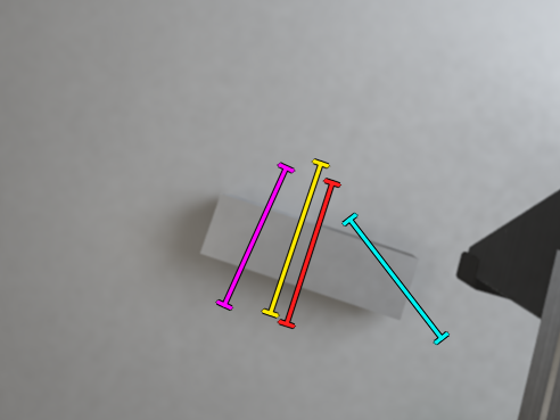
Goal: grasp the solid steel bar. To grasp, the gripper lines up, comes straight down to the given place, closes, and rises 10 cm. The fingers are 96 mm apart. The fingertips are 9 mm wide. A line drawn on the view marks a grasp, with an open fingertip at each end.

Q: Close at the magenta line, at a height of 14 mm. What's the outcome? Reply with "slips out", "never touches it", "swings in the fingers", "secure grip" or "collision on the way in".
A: swings in the fingers
